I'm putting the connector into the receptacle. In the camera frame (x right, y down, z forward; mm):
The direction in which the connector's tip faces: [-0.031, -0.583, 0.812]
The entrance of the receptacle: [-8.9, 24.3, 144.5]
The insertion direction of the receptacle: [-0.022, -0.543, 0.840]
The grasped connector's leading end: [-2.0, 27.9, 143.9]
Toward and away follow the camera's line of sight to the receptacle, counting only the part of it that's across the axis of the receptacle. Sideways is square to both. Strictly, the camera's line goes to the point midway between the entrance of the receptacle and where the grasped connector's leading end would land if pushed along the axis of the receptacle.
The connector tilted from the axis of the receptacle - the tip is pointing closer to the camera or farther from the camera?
closer

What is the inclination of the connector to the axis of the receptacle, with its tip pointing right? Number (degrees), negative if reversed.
-1

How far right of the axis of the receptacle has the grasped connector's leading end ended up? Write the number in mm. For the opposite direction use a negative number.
6.9

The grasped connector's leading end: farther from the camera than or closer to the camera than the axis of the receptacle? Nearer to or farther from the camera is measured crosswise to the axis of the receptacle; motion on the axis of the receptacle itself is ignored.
farther
